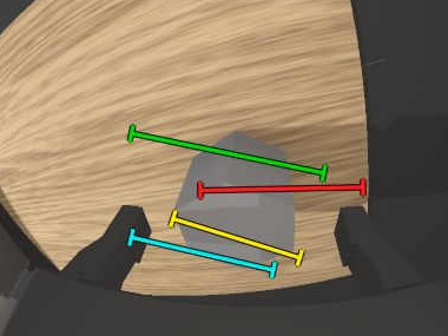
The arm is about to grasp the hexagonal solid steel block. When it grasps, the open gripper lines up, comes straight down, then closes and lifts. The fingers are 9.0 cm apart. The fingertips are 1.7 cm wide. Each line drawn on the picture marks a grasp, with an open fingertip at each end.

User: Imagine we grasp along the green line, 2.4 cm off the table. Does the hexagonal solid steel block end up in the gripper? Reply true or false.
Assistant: false
